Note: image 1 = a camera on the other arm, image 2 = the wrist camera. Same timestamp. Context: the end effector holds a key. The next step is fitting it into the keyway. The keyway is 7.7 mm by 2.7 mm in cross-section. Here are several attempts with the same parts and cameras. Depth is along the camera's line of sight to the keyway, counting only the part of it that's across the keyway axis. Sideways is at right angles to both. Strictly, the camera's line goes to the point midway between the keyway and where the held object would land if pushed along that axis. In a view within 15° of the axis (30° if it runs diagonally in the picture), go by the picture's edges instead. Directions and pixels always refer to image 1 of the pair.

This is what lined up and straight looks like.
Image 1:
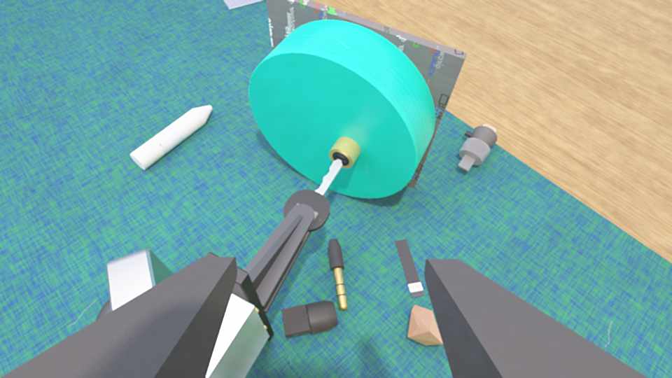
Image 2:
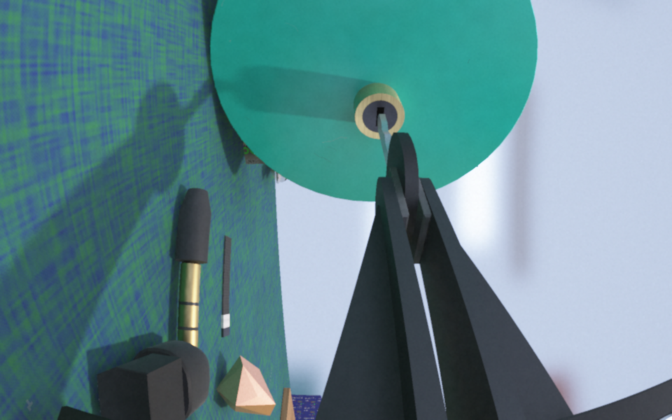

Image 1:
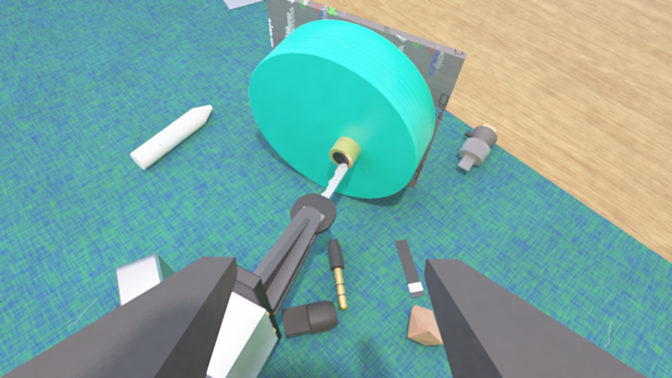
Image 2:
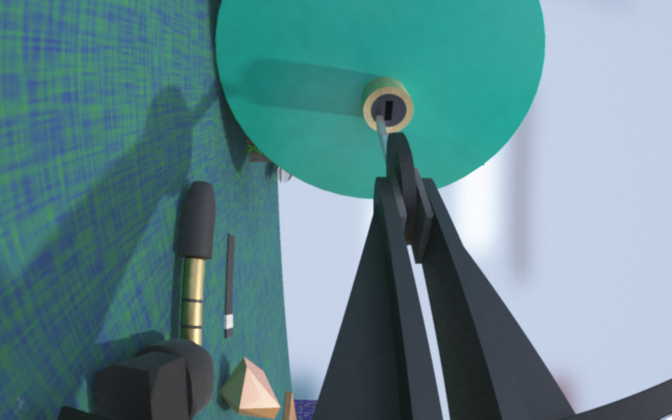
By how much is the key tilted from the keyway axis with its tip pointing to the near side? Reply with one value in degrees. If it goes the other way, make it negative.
-1
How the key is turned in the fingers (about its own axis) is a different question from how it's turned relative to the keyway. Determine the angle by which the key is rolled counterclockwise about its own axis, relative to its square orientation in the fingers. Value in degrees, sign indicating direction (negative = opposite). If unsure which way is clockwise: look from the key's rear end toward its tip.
+4
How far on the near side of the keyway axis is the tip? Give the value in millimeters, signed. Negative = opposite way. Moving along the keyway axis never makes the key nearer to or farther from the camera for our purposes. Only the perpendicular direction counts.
-2
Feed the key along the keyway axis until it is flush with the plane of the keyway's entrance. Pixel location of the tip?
(345, 164)

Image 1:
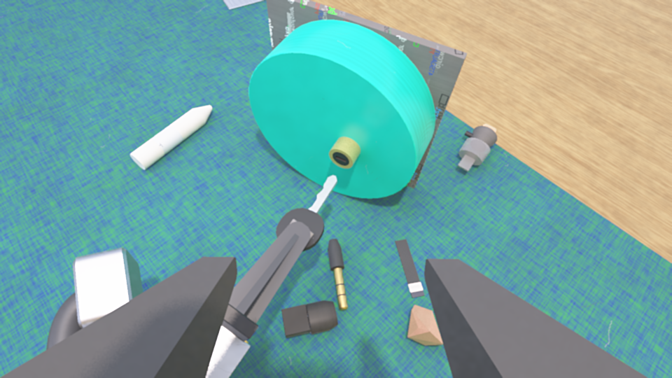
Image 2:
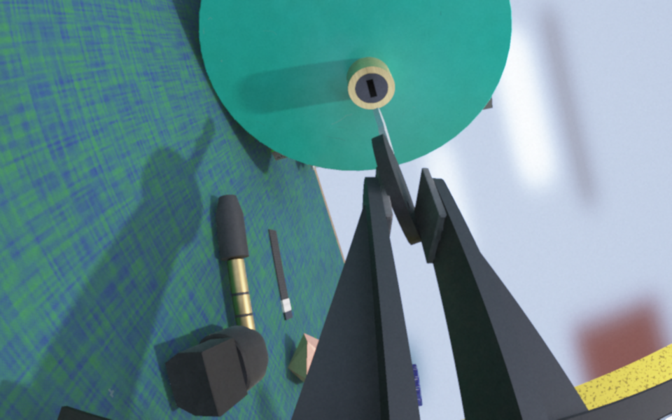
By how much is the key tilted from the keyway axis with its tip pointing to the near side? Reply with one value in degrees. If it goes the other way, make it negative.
0
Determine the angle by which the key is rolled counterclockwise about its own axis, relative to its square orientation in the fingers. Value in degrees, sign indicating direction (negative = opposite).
+26
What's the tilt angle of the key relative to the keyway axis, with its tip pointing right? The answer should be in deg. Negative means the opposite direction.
0
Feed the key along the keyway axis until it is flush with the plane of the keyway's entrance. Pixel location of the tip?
(344, 160)

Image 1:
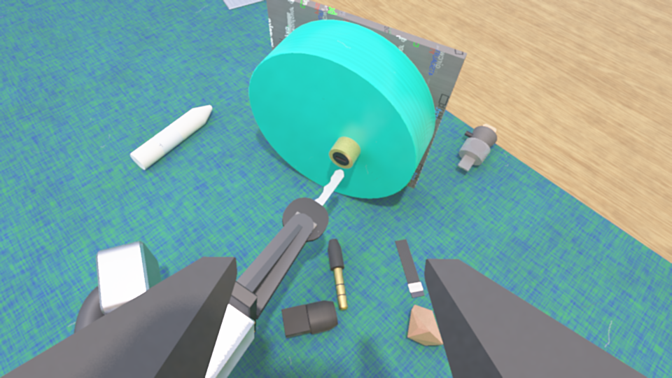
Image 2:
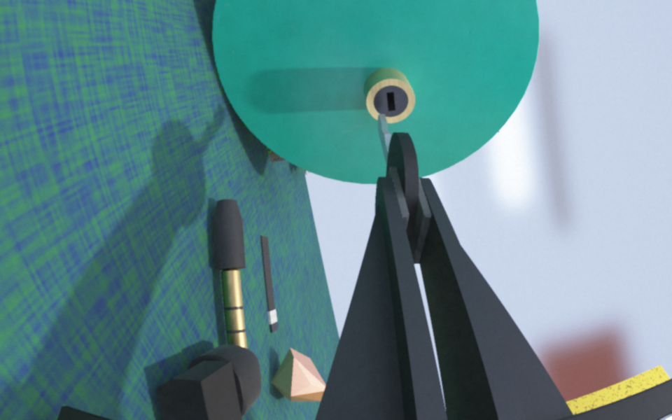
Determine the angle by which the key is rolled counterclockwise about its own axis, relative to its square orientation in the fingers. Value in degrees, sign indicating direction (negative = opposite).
0
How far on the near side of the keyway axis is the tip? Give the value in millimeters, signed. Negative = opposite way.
-4
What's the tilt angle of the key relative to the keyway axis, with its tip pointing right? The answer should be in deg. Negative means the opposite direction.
+3
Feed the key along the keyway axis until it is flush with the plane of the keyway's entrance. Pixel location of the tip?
(345, 165)

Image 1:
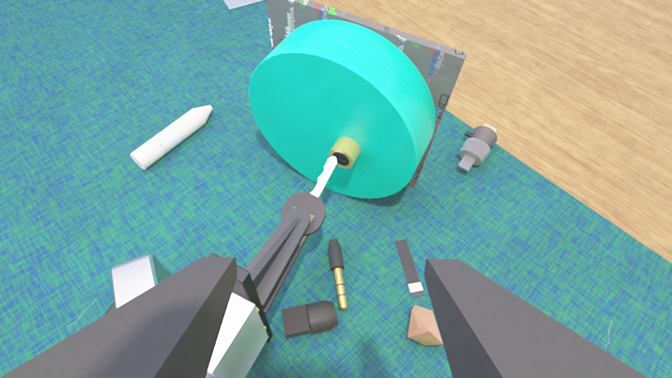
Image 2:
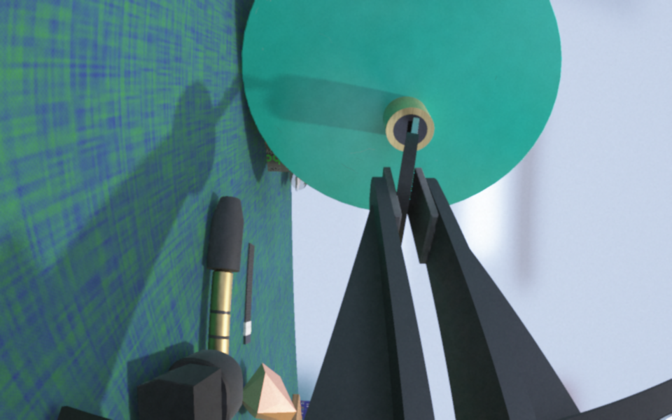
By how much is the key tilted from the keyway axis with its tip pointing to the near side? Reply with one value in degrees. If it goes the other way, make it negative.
+13
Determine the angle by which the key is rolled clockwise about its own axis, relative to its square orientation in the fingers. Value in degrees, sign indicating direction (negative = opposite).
0
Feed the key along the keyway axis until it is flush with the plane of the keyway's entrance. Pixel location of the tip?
(335, 155)

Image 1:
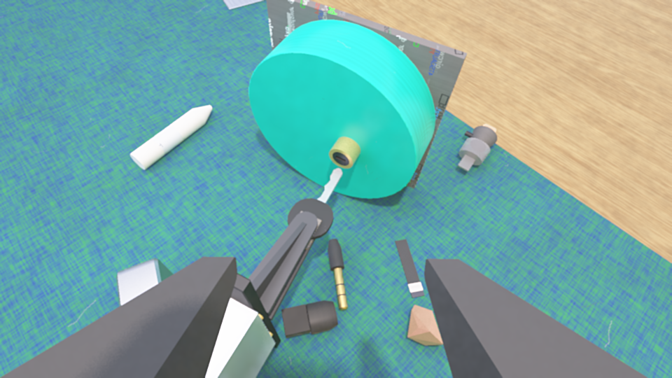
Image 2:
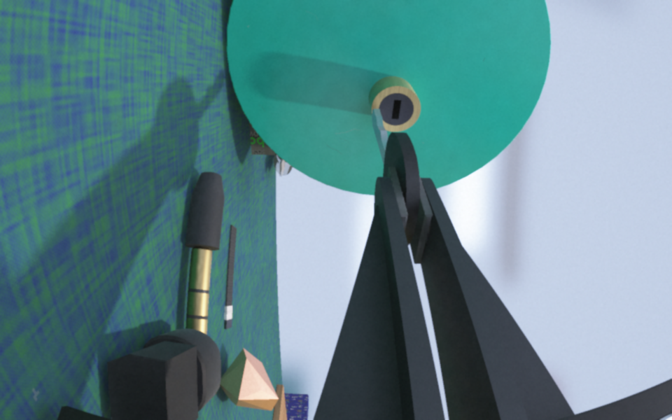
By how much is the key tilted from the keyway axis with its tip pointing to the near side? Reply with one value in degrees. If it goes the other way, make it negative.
-3
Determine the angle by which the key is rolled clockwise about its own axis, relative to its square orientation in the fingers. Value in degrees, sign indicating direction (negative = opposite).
0
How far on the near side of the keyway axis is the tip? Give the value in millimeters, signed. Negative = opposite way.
-8
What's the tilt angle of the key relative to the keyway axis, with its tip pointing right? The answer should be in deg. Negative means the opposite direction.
-2
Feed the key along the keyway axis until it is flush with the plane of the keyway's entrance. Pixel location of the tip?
(341, 166)
